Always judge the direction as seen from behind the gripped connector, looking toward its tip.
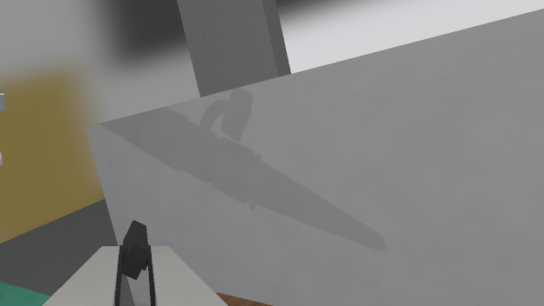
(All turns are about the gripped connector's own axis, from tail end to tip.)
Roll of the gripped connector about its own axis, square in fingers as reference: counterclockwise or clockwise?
Clockwise

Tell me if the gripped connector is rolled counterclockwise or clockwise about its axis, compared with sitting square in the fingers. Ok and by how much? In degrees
25 deg clockwise
